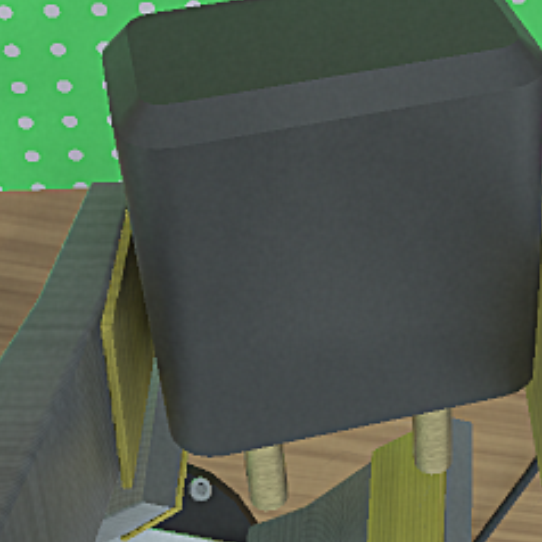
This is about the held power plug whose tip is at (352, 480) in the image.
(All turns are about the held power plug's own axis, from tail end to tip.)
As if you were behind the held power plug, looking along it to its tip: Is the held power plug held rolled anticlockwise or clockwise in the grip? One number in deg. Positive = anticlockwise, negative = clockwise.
13

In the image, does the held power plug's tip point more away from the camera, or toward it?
away

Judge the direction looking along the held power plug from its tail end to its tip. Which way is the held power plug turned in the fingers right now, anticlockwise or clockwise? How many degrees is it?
anticlockwise, 13°

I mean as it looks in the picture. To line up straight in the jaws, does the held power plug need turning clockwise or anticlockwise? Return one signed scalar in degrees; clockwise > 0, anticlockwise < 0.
13
